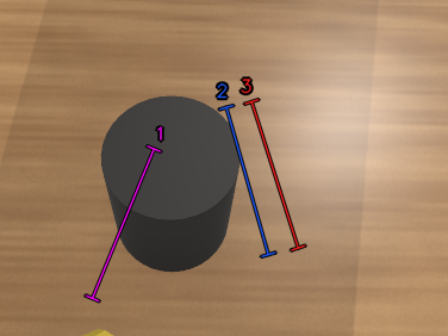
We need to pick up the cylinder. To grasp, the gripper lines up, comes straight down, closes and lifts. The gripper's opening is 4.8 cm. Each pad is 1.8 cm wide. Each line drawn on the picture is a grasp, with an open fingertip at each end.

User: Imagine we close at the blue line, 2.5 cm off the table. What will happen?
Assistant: It slips out as the fingers close.
